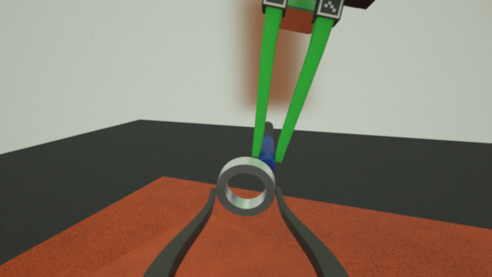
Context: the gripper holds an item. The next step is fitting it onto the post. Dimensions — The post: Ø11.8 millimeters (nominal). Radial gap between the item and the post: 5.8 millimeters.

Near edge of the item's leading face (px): [249, 156]
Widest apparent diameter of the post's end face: 17 px
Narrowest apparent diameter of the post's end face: 16 px
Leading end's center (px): [246, 182]
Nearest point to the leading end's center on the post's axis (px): [266, 183]
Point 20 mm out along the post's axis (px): [266, 178]
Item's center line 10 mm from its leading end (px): [245, 191]
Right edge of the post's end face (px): [274, 168]
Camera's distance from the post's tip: 20.0 cm
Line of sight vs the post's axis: 21°
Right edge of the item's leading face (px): [274, 185]
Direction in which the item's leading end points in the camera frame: [0.07, -0.35, 0.93]
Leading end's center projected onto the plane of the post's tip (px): [249, 166]
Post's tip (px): [266, 167]
